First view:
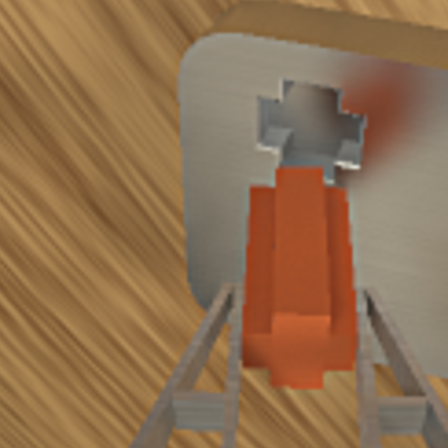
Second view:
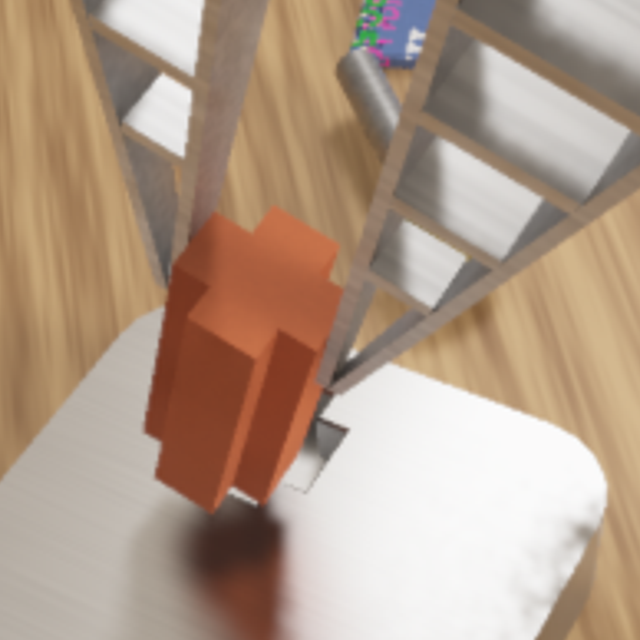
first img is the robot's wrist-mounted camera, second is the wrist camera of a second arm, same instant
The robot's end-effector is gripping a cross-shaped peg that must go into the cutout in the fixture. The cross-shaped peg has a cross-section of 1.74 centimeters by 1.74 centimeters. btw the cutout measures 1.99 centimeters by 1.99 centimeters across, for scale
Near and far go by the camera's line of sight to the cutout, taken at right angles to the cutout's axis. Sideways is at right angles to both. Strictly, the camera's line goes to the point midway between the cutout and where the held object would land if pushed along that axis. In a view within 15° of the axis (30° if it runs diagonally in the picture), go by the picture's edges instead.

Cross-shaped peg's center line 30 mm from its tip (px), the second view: (257,309)
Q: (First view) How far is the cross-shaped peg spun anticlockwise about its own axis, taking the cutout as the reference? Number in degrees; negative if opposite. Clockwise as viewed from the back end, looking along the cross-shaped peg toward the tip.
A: 0
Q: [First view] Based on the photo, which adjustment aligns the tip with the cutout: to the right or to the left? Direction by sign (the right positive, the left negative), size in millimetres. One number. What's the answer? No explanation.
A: -4.4
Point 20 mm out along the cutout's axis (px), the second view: (244,326)
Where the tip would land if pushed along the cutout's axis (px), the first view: (311,177)
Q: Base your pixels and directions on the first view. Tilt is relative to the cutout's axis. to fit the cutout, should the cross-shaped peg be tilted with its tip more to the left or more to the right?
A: right
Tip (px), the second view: (220,444)
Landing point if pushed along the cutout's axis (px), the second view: (228,490)
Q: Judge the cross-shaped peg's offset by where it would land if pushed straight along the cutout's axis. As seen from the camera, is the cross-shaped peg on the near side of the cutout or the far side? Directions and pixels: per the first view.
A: far
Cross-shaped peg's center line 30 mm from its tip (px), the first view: (298,326)
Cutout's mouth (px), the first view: (308,132)
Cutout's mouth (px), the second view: (259,432)
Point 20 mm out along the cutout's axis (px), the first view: (275,193)
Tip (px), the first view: (297,204)
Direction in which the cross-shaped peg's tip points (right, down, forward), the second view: [-0.19, 0.41, 0.89]
